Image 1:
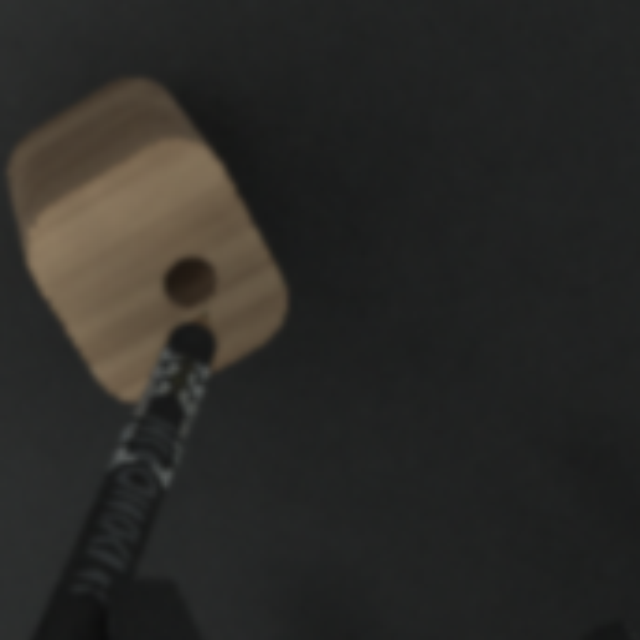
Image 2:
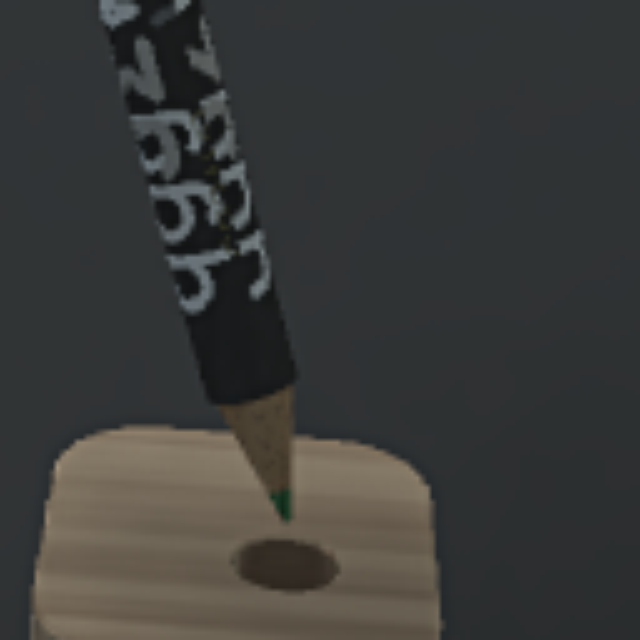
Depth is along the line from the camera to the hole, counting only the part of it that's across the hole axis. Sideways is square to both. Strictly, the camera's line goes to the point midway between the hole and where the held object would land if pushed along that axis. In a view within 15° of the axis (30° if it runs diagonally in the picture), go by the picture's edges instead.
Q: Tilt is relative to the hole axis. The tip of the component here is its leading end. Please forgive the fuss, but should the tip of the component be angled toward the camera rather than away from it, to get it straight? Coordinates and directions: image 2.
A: No

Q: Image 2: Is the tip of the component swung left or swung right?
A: It's swung right.

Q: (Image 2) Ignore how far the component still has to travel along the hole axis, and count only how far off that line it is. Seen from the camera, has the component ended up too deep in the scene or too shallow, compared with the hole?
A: Too shallow

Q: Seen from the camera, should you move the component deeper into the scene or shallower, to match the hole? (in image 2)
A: Deeper
